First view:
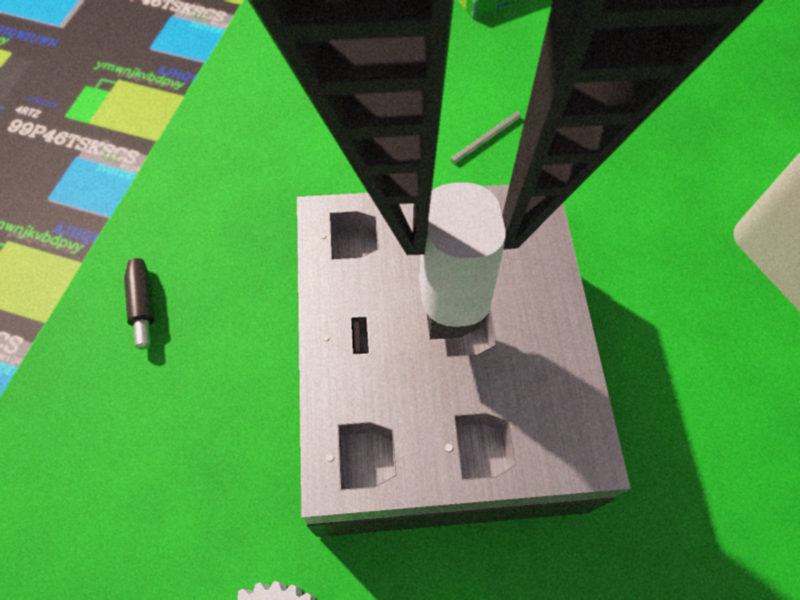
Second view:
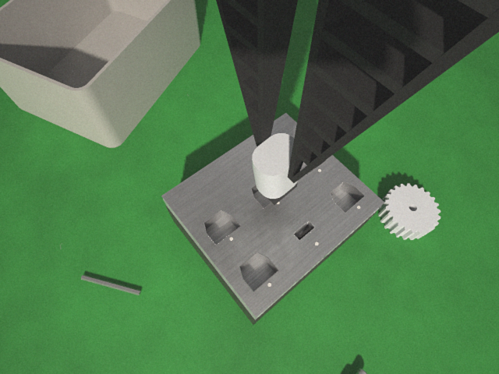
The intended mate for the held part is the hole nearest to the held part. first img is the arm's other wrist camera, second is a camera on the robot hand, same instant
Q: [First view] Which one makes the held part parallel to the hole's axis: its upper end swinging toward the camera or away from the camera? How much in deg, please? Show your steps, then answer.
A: Lower end at [451, 312]
30 mm back along its center line: [460, 247]
If it were straight, that would be at [461, 261]
The difference has a component of 13.7 px away from the camera
At about 3.47 px/mm, that's 13.7 / 3.47 = 3.9 mm
Its upper end leans asin(3.9 / 30) = 7° that way, so its lower end points toward the camera
=> toward, 7°

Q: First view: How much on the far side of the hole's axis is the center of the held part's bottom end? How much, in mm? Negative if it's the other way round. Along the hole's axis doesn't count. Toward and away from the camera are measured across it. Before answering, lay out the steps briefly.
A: The first view: lower end at [451, 312], hole at [468, 327]
The second view: lower end at [277, 187], hole at [266, 191]
Let g be the gap along the axis, d the offset away from the first view's camera, and s the offset to the right in the first view
s ≈ -5.9 mm
In the first view it looks 2.9 mm out along the axis: 0.42 g + 0.91 d + 0.03 s = 2.9
In the second view it looks 3.1 mm out along the axis: 0.45 g - 0.45 d + 0.77 s = 3.1
Solving: g = 13.9 mm, d = -3.0 mm
=> -3.0

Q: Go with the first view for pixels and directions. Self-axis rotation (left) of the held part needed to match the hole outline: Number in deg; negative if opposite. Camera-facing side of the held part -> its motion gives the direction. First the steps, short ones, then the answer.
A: Across its lower end, its midline runs from [426, 314] to [476, 310]
Matched to the hole, that would run from [426, 314] to [476, 310]
So it's rolled about 0°
=> 0

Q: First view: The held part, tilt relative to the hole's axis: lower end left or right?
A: right

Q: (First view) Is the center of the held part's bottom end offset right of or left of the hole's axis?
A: left
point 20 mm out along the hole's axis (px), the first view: [476, 298]
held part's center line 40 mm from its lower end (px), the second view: [276, 154]
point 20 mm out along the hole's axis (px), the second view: [269, 175]
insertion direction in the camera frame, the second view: [-0.02, 0.46, 0.89]
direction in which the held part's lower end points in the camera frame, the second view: [0.09, 0.38, 0.92]
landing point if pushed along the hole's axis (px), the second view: [275, 197]
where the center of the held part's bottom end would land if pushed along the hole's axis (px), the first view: [447, 331]
